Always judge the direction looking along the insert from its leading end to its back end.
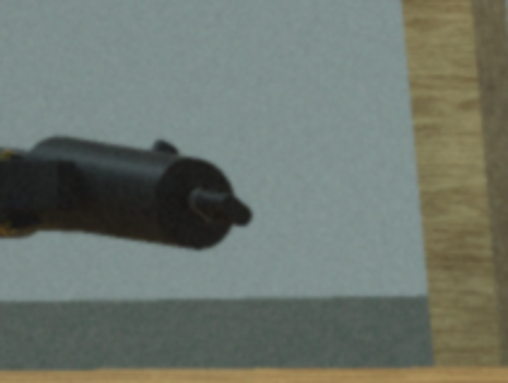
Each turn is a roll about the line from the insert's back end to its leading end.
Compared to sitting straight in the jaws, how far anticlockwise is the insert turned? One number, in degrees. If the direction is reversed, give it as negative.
-31

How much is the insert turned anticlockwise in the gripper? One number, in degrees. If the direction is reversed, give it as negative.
-31
